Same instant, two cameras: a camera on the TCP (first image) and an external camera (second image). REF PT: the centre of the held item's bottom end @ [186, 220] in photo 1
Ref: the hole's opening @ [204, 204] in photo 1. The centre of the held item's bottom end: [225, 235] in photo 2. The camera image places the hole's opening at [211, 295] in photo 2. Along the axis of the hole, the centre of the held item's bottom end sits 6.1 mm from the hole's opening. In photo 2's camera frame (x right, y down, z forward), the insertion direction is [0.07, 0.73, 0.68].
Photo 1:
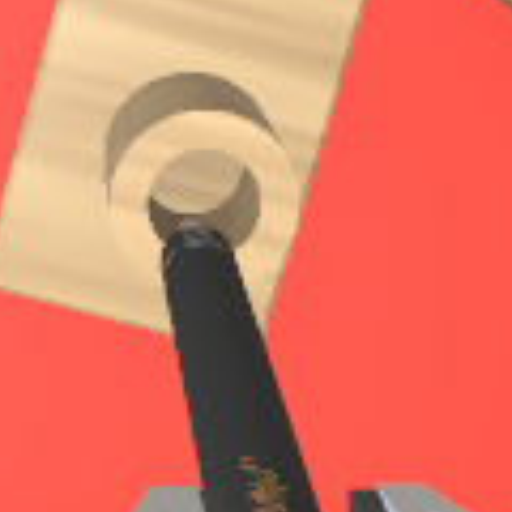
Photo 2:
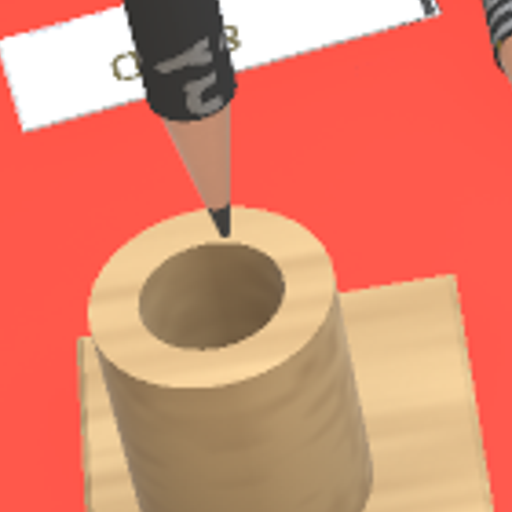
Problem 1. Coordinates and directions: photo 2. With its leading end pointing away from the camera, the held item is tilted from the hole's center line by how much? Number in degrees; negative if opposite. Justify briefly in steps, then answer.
If it were straight, the held item would be seen about 46° from end-on
It's seen about 46° from end-on
Its rear end leans 46 - 46 = 0°
So: 0
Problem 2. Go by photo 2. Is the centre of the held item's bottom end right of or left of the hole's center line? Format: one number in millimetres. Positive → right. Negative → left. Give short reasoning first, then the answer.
Leading end at [225, 235], hole at [211, 295]
Gap along the axis ≈ 6.1 mm
Pushed straight in, it lands at [236, 283]
Its miss has a component of 26.8 px right
Scale that way ≈ 11.32 px/mm
Offset = 26.8 / 11.32 = 2.4 mm
So: 2.4
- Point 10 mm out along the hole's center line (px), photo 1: [211, 225]
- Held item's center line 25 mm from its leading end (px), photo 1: [202, 280]
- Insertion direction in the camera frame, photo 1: [0.01, -0.18, 0.98]
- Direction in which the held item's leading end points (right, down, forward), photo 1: [0.00, -0.18, 0.98]
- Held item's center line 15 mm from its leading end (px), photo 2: [196, 113]
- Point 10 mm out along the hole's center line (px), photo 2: [192, 217]
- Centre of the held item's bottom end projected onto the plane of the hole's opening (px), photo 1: [182, 207]
